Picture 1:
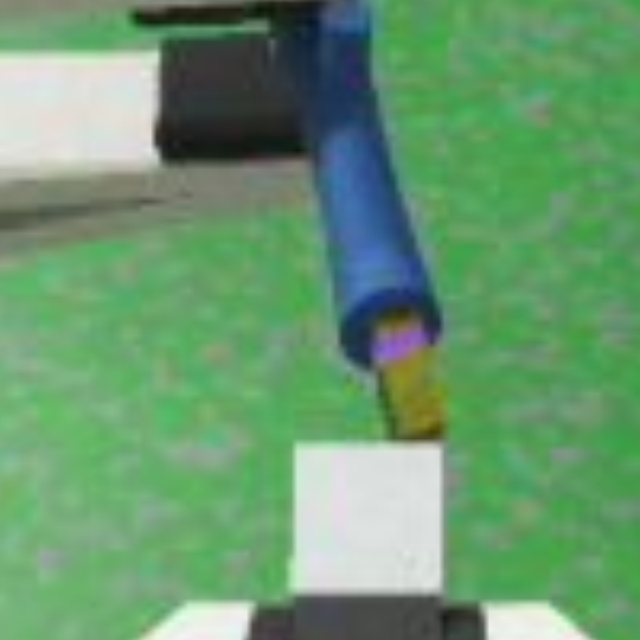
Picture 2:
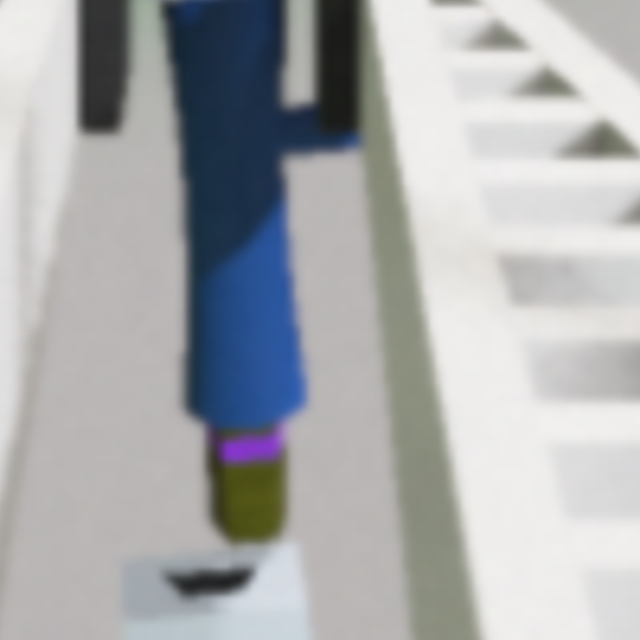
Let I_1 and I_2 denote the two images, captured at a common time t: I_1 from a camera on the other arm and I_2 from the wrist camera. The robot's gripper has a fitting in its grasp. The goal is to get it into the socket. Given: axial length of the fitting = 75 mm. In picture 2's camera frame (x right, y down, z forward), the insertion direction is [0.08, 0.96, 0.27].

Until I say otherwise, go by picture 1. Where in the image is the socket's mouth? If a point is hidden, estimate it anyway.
[368, 504]

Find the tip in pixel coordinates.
[420, 453]

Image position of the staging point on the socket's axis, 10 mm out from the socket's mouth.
[369, 381]

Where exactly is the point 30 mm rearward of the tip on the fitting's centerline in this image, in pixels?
[337, 107]

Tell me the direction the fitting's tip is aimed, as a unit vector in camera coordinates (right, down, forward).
[0.18, 0.79, -0.58]

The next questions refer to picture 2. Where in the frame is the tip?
[252, 531]

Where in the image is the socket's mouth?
[212, 582]

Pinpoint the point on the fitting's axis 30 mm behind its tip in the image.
[230, 116]

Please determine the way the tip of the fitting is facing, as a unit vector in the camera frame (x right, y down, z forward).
[0.05, 0.90, 0.44]

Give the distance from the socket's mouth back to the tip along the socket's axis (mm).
1.7 mm

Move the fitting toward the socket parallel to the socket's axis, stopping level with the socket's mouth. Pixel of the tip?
[254, 556]

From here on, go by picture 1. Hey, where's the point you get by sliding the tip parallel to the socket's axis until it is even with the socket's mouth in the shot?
[420, 474]

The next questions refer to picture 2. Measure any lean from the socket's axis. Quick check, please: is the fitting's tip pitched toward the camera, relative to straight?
No

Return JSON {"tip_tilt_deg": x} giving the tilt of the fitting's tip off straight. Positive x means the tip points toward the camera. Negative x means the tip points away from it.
{"tip_tilt_deg": -10}

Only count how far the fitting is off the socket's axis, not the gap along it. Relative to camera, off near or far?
Far

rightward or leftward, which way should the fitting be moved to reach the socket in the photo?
leftward

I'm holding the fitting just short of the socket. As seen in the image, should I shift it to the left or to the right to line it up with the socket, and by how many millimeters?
To the left, 2.8 mm

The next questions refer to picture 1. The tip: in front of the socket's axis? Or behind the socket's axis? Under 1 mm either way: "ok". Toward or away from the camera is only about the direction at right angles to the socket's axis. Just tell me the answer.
In front

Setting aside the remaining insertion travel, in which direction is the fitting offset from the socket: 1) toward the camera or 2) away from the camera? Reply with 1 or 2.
1
